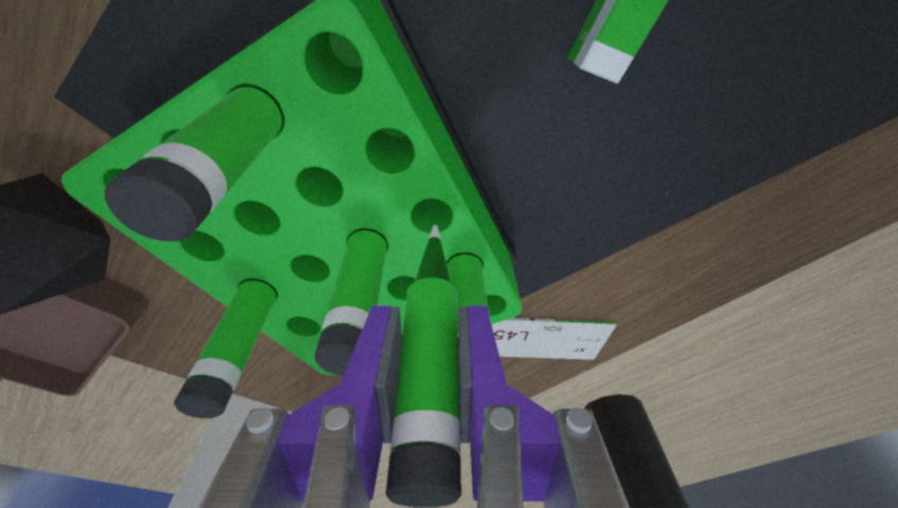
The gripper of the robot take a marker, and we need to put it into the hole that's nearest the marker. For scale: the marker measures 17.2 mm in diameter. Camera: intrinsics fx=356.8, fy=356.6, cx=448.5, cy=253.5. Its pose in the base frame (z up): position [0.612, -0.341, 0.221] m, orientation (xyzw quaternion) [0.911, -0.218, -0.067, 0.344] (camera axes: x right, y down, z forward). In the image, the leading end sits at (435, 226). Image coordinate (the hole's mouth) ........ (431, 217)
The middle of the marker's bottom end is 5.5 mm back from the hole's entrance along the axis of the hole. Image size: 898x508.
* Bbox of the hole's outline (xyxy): [410, 199, 453, 234]
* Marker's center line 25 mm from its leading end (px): (433, 270)
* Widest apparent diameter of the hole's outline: 42 px
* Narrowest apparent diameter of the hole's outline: 35 px
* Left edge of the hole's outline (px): (410, 217)
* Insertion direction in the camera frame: [-0.03, -0.66, 0.75]
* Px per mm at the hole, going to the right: 2.4
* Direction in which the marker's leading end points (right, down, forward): [0.00, -0.70, 0.72]
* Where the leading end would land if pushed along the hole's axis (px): (435, 219)

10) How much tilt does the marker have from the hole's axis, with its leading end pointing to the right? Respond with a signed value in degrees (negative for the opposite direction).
1

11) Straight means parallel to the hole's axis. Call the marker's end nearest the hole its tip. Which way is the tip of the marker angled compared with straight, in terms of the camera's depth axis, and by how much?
Toward the camera, 3°

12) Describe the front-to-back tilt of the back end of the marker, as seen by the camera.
Leaning away from the camera

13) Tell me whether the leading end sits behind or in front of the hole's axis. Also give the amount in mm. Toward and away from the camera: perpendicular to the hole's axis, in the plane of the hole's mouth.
Behind, 0.9 mm

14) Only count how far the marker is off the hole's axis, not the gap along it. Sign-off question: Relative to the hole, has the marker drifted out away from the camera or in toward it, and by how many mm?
Out away from the camera, 0.9 mm

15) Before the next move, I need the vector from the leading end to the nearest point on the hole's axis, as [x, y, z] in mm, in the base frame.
[-0.8, 1.5, 0.0]

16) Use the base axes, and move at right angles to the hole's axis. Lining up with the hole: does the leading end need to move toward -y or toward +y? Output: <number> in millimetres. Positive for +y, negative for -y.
1.5

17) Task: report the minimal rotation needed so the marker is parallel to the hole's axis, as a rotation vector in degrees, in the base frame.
[-2, 3, 0]
